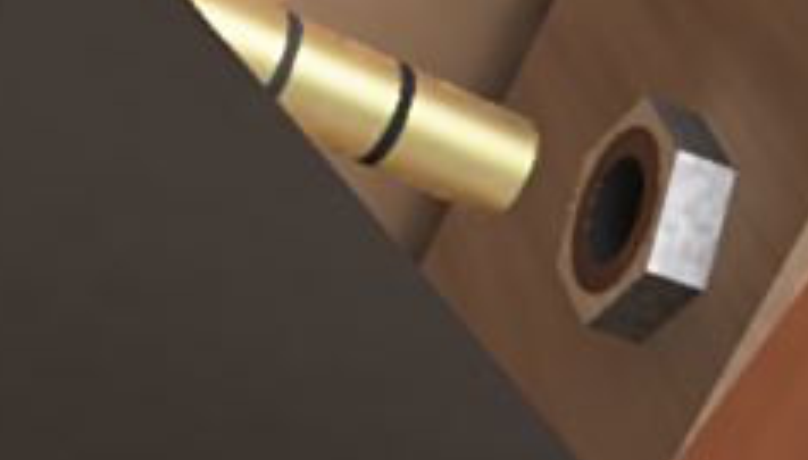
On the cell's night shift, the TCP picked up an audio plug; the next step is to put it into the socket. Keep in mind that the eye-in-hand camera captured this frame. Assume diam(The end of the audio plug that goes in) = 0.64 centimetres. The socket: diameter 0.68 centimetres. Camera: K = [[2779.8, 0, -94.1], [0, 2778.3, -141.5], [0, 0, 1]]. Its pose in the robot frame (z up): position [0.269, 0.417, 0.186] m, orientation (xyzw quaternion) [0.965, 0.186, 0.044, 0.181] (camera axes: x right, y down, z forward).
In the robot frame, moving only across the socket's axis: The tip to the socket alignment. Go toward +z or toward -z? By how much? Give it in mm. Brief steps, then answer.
Move toward the bottom of the picture ≈ 0.2 mm, along [0.02, -0.93, 0.38]
Move further from the camera ≈ -0.2 mm, along [0.01, -0.37, -0.93]
z: 0.2 × 0.38 + -0.2 × -0.93 = 0.3 mm
Answer: 0.3 mm +z

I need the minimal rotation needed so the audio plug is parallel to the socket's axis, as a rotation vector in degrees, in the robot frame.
[0, 0, 5]

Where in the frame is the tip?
[519, 174]

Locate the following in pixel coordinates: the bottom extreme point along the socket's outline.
[597, 264]

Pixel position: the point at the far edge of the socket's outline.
[592, 202]

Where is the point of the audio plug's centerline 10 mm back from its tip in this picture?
[372, 109]

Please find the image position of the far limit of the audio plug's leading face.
[504, 169]

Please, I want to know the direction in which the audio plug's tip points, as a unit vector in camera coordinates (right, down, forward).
[0.90, 0.40, 0.18]

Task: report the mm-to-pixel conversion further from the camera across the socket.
7.1

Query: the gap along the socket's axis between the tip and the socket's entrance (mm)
6.3

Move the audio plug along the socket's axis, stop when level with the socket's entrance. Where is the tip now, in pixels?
[615, 206]
